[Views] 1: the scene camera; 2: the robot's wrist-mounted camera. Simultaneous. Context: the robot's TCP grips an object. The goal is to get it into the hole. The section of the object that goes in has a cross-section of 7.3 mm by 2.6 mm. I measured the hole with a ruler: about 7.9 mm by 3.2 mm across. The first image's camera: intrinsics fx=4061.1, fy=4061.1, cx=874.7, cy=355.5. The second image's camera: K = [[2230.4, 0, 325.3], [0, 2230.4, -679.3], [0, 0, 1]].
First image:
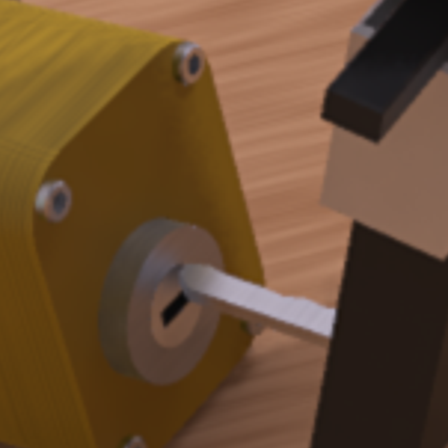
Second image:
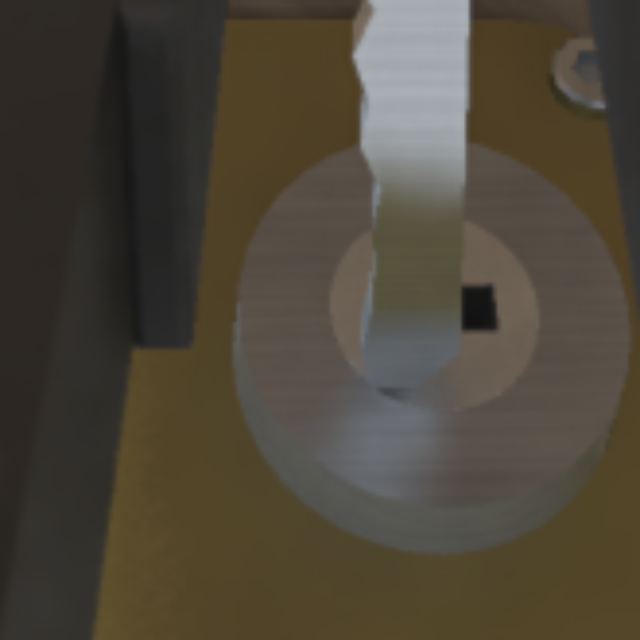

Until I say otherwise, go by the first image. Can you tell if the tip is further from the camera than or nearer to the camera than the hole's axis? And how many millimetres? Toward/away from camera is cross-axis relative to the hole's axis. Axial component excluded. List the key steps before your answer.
The first image: tip at (183, 274), hole at (176, 305)
The second image: tip at (399, 368), hole at (434, 308)
Let g be the gap along the axis, d the offset away from the first image's camera, and s the offset downward in the first image
s ≈ -4.8 mm
In the first image it looks -0.3 mm out along the axis: 0.84 g + 0.55 d = -0.3
In the second image it looks -1.4 mm across the axis (right is positive): -0.86 d + 0.51 s = -1.4
Solving: g = 0.4 mm, d = -1.2 mm
=> nearer, 1.2 mm

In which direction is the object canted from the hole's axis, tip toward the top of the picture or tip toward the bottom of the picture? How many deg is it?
up, 4°

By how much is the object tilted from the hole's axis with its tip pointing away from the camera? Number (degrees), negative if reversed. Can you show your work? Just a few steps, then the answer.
Tip at (183, 274)
20 mm back along its center line: (300, 314)
If it were straight, that would be at (292, 302)
The difference has a component of 13.0 px further from the camera
At about 3.52 px/mm, that's 13.0 / 3.52 = 3.7 mm
Its back end leans asin(3.7 / 20) = 11° that way, so its tip points nearer to the camera
=> -11

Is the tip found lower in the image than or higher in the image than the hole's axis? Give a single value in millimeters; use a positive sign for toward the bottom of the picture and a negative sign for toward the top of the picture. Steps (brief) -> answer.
Tip at (183, 274), hole at (176, 305)
Gap along the axis ≈ 0.5 mm
Pushed straight in, it lands at (180, 273)
Its miss has a component of 31.5 px toward the top of the picture
Scale that way ≈ 6.57 px/mm
Offset = 31.5 / 6.57 = 4.8 mm
=> -4.8

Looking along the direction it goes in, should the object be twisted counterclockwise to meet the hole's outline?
Yes.

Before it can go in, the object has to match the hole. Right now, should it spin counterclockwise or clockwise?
counterclockwise
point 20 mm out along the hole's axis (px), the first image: (285, 334)
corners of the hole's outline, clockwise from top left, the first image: (188, 281), (193, 297), (164, 329), (159, 313)
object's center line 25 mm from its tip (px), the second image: (401, 58)
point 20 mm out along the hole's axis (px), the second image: (471, 117)
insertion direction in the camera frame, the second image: [-0.08, 0.81, 0.58]
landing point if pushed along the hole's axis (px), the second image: (398, 373)
